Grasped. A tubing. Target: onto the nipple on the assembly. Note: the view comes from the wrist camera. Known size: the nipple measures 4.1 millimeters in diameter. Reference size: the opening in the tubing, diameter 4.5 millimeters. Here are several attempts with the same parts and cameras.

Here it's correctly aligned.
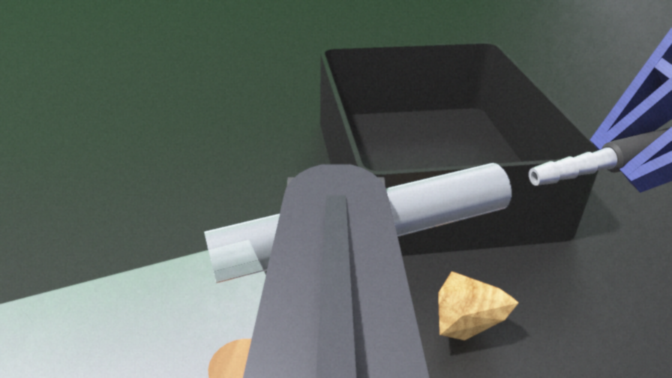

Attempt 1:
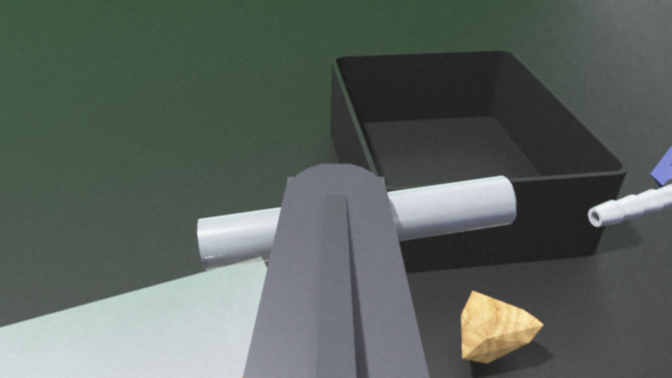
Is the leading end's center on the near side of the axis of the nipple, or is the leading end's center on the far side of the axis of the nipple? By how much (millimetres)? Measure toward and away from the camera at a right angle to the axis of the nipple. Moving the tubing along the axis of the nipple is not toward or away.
far side, 4.8 mm
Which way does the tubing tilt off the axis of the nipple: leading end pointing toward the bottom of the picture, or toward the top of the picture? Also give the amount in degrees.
down, 6.1 degrees
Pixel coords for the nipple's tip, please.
(595, 217)

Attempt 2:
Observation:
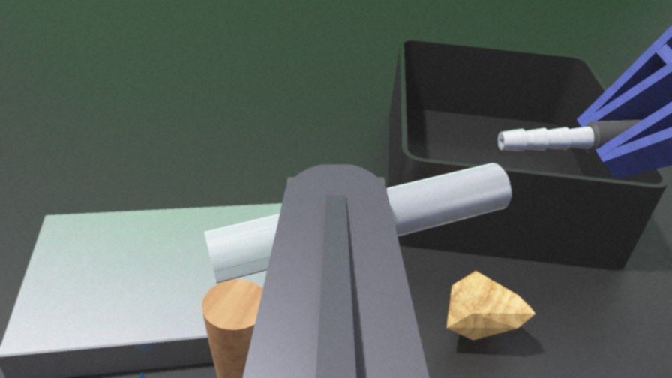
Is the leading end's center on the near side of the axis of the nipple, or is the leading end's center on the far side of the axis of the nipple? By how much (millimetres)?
near side, 1.0 mm
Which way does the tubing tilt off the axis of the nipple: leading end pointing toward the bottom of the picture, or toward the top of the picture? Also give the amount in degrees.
up, 10.1 degrees
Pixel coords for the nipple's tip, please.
(501, 141)
